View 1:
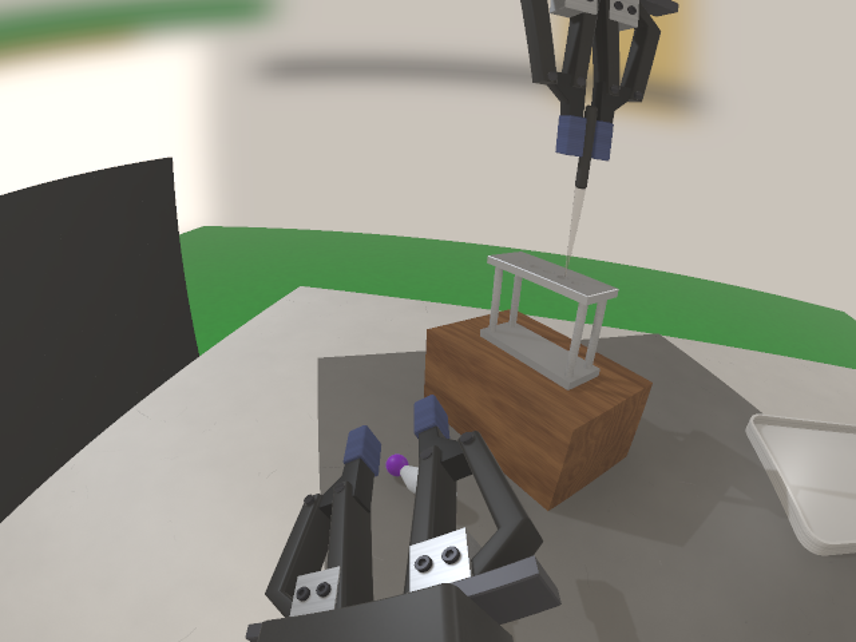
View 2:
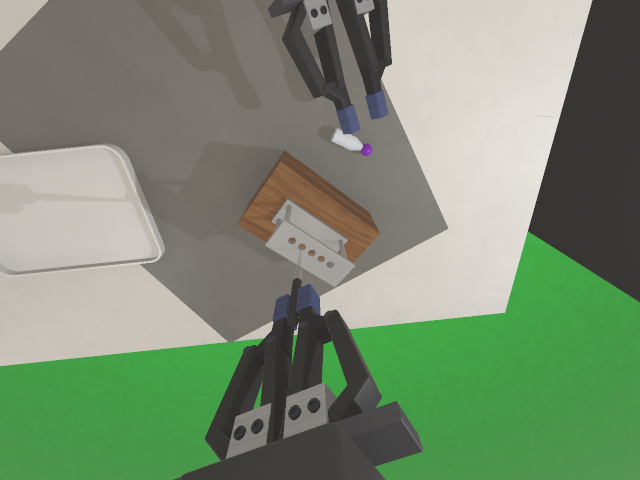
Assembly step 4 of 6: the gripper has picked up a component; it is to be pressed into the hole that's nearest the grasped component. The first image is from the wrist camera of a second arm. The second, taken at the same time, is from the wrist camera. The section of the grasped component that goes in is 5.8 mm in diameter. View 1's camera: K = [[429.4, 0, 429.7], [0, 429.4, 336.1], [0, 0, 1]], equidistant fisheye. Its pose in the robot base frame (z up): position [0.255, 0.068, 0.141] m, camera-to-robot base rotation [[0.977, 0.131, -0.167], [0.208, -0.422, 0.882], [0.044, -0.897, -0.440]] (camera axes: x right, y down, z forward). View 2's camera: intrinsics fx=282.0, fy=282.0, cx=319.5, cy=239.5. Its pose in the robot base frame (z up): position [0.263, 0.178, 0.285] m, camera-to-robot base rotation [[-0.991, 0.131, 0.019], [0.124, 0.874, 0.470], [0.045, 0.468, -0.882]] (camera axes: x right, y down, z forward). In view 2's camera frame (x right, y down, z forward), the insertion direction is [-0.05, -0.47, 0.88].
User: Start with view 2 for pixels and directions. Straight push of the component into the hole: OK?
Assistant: No. Swing the component's tail end 2° right and 3° to the far side, pivoting on its tip. Move the component 1 mm right and 2 mm to the near side. Then slide it straight in.
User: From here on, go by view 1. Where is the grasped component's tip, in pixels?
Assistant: [564, 276]
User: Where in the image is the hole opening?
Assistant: [562, 277]
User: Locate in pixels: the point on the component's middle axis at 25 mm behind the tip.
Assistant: [573, 233]
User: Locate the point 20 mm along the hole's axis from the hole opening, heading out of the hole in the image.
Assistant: [568, 242]
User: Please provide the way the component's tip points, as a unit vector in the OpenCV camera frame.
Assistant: [-0.06, 0.87, 0.50]
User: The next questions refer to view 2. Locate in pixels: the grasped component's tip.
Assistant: [301, 249]
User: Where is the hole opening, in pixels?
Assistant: [302, 247]
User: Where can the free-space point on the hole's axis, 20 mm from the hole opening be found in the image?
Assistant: [301, 259]
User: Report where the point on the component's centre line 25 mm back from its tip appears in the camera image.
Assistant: [299, 263]
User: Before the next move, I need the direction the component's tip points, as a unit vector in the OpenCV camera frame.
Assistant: [-0.01, -0.42, 0.91]
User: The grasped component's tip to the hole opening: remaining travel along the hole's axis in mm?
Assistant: 0 mm
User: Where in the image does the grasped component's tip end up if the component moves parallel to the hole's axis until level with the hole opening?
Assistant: [301, 249]
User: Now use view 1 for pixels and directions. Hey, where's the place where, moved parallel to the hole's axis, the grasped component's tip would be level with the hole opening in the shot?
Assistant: [564, 276]
